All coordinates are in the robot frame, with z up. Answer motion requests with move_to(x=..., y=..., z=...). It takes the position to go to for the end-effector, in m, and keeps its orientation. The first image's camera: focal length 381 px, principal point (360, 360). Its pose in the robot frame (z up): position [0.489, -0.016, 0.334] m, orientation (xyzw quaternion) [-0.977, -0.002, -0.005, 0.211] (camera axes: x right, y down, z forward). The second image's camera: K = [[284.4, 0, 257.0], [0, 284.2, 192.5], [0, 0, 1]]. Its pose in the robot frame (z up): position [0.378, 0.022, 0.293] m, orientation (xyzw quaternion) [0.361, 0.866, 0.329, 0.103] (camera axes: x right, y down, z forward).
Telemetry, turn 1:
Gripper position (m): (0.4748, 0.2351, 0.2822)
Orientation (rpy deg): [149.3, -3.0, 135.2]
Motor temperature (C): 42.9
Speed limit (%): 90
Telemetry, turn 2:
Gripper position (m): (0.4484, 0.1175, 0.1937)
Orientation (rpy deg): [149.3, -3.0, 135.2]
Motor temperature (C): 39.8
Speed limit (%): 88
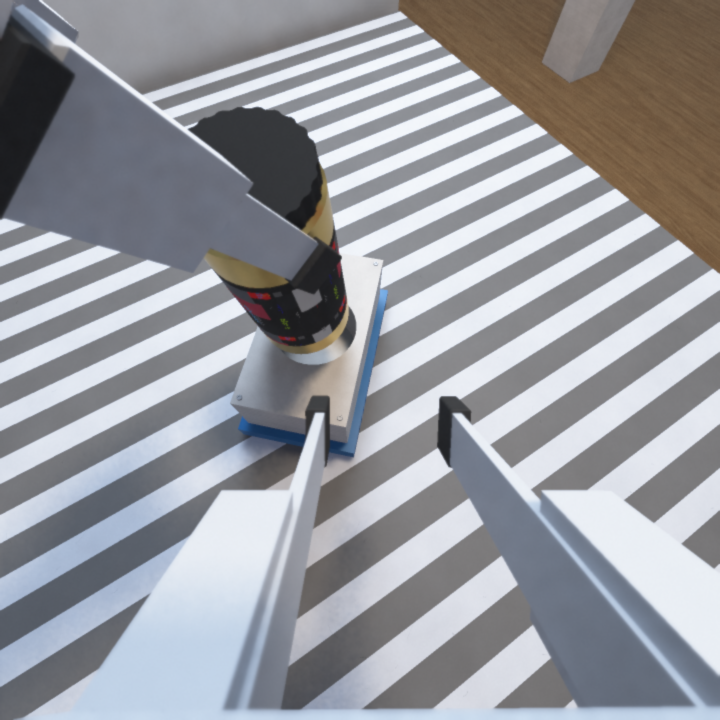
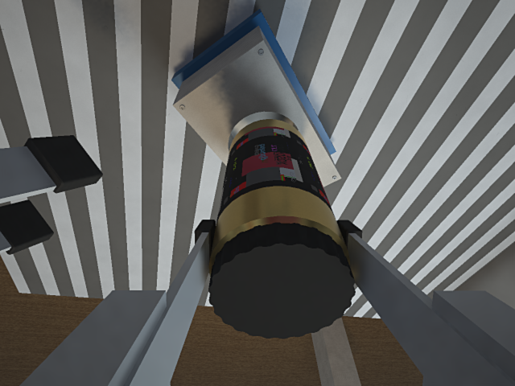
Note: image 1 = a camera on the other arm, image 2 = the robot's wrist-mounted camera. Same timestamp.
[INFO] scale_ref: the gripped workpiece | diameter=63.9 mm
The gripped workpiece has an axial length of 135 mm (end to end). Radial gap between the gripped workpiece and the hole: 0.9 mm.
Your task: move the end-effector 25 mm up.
move_to(x=0.4484, y=0.1175, z=0.2187)
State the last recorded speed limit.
88%
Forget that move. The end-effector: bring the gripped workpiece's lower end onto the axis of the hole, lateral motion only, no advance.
move_to(x=0.4530, y=0.1213, z=0.1937)
